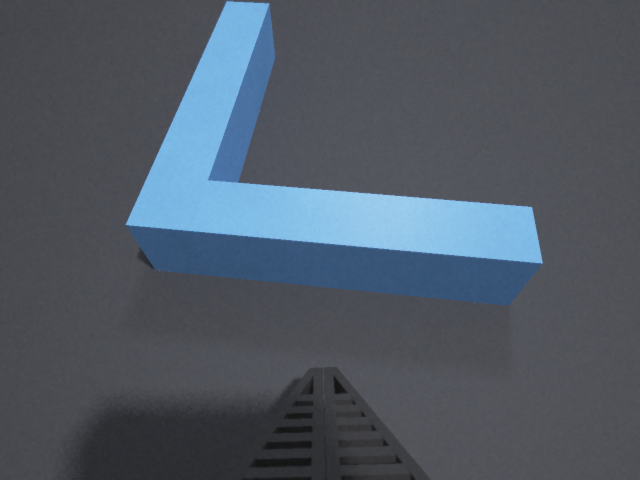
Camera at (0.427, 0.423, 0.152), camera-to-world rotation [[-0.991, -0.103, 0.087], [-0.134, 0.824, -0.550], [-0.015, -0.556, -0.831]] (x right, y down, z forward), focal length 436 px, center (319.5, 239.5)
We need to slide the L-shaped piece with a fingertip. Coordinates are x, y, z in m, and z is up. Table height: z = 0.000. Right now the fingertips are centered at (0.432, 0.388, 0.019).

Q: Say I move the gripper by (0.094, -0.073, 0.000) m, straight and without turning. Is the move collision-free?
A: No.

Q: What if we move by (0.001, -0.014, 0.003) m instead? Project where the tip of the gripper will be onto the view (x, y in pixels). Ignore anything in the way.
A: (327, 340)

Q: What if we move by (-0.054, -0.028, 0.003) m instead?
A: (505, 321)

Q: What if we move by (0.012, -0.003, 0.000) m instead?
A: (286, 375)
